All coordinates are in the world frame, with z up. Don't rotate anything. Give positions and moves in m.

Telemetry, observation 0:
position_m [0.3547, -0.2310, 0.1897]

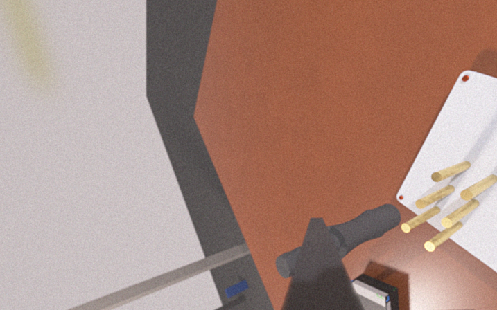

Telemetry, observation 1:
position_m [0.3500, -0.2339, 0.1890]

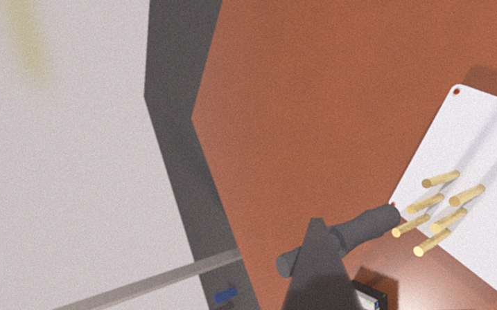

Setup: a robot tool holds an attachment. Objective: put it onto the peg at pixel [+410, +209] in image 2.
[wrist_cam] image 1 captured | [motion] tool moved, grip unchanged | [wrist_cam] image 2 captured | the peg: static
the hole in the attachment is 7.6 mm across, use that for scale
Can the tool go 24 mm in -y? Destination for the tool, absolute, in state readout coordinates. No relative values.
[0.3500, -0.2579, 0.1890]
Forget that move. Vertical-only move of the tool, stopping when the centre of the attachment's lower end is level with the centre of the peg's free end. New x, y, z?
[0.3500, -0.2339, 0.1658]
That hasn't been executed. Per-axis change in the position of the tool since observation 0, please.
[-0.0047, -0.0029, -0.0007]
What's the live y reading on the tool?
-0.2339 m
